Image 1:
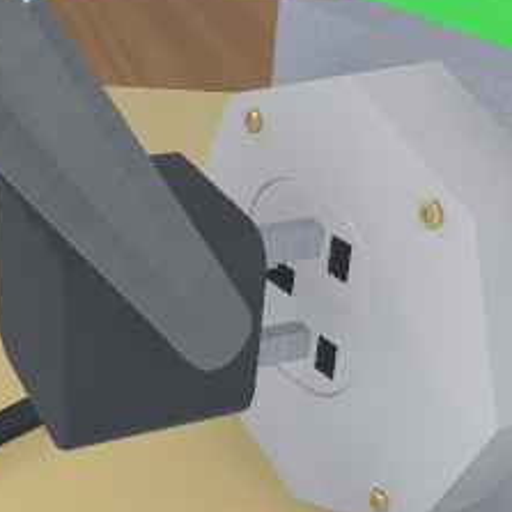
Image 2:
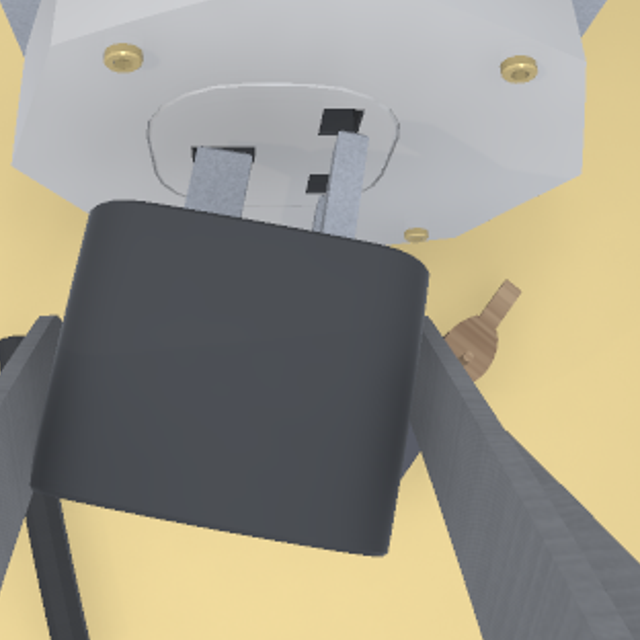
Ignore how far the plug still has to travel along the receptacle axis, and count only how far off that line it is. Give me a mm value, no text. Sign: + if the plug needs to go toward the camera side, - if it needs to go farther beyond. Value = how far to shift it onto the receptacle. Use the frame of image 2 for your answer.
-6.3
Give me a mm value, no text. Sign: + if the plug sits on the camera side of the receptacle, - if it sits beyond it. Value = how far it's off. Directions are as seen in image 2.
6.3
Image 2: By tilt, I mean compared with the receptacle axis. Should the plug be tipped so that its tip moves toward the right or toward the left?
Its tip should move toward the left.
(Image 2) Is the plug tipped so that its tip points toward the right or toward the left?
Its tip points toward the right.
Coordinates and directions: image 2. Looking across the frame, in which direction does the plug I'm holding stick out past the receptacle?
To the right.
